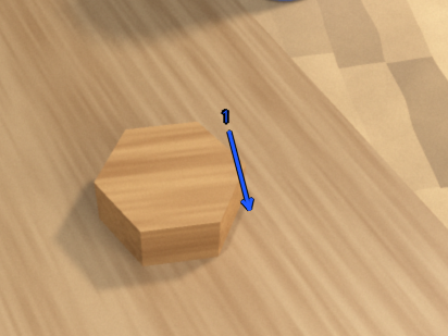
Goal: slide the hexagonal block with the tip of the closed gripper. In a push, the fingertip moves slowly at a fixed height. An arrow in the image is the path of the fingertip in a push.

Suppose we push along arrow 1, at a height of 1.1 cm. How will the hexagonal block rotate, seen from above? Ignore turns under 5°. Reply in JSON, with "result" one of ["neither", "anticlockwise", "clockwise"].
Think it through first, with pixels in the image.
The push goes from [229, 132] to [249, 208].
In the image, it goes mostly down.
The center of mass is at [171, 192].
The push's line passes right of the center of mass.
Pushing down, right of the center of mass, turns it clockwise.
Answer: {"result": "clockwise"}
